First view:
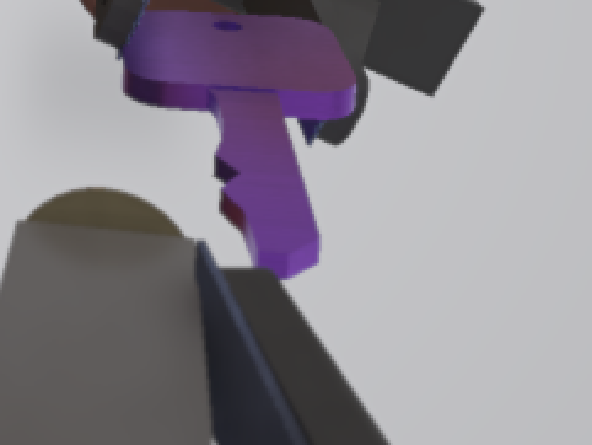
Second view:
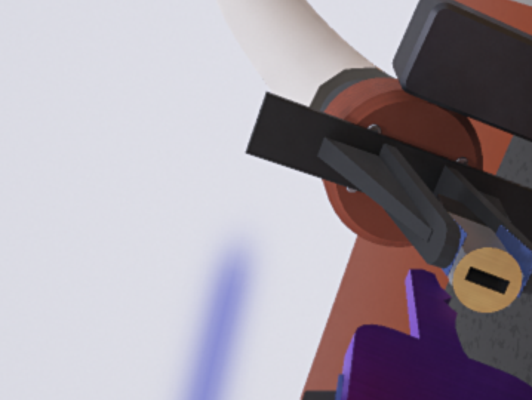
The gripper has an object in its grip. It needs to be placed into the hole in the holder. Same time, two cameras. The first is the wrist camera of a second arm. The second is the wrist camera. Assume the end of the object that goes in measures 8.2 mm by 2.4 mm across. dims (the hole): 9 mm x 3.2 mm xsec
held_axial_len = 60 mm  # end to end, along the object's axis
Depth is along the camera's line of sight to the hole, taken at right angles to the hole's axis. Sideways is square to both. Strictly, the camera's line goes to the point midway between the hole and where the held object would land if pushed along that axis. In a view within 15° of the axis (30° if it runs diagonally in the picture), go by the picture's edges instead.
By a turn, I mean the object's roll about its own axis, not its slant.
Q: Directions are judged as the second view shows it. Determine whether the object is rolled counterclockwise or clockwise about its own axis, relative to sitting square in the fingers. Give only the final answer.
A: clockwise
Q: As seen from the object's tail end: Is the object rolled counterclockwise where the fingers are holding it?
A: no
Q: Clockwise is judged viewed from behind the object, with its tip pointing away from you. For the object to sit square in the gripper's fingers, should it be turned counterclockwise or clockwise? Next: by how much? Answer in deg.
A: counterclockwise, 22 degrees
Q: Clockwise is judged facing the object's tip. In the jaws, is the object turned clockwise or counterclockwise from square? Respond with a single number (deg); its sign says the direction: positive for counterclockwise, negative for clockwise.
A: 22
